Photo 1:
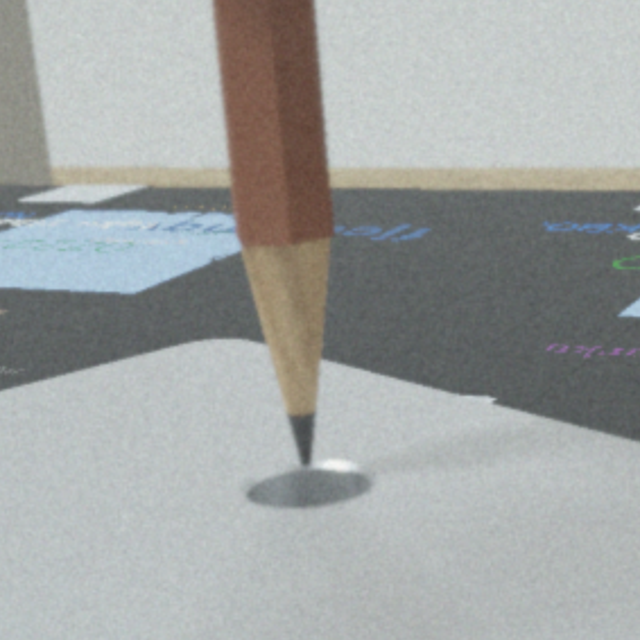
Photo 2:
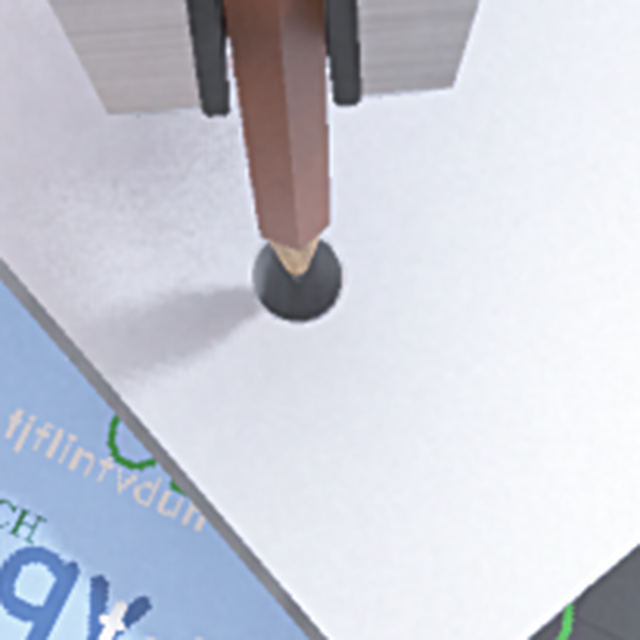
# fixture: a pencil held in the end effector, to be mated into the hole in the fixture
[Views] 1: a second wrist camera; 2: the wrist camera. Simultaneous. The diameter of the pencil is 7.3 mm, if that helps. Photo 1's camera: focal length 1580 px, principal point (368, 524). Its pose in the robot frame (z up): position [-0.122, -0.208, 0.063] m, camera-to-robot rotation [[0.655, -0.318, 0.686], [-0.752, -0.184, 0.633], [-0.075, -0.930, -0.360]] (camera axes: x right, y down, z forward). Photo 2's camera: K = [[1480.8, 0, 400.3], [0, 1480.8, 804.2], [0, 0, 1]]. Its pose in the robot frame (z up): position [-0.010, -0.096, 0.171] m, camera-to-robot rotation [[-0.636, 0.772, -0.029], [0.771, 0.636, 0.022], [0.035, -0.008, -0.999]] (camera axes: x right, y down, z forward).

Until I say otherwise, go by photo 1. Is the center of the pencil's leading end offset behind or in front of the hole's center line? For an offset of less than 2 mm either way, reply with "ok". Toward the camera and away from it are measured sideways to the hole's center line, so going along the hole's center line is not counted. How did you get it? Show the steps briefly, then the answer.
Photo 1: leading end at (306, 465), hole at (309, 484)
Photo 2: leading end at (298, 278), hole at (297, 275)
Let g be the gap along the axis, d the offset away from photo 1's camera, and s the offset to the right in photo 1
s ≈ -0.1 mm
In photo 1 it looks 1.3 mm out along the axis: 0.94 g + 0.33 d = 1.3
In photo 2 it looks -0.3 mm out along the axis: 0.35 g - 0.94 d = -0.3
Solving: g = 1.1 mm, d = 0.7 mm
=> ok

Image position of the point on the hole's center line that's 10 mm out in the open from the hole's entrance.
(296, 346)

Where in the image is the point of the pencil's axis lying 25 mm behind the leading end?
(272, 102)

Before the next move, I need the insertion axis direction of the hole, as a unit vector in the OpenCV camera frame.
[0.07, 0.93, 0.36]

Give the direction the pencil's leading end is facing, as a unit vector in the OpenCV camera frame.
[0.07, 0.93, 0.36]

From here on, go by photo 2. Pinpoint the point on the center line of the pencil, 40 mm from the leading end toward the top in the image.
(278, 72)

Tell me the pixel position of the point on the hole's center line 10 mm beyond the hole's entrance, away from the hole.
(293, 235)

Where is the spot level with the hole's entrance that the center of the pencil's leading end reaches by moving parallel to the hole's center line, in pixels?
(298, 282)

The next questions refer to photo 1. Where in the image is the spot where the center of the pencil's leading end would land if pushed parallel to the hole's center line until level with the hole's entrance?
(307, 480)
